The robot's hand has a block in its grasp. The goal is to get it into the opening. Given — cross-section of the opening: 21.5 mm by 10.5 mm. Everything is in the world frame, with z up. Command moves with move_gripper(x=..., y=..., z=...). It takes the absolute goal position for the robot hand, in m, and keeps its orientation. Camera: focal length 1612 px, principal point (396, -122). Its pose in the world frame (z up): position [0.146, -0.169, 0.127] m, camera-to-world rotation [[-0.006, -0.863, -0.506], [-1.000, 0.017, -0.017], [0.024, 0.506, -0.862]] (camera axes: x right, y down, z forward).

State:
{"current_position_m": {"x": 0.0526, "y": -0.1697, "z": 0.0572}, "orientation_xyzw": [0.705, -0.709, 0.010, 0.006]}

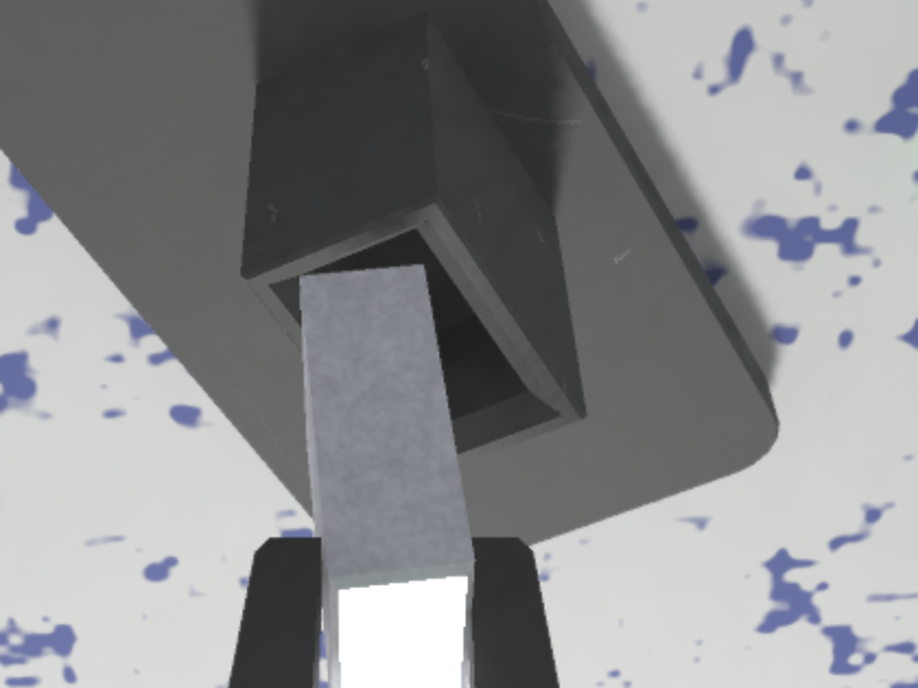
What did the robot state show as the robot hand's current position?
{"x": 0.0526, "y": -0.1697, "z": 0.0572}

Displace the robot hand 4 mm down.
move_gripper(x=0.0526, y=-0.1697, z=0.0532)
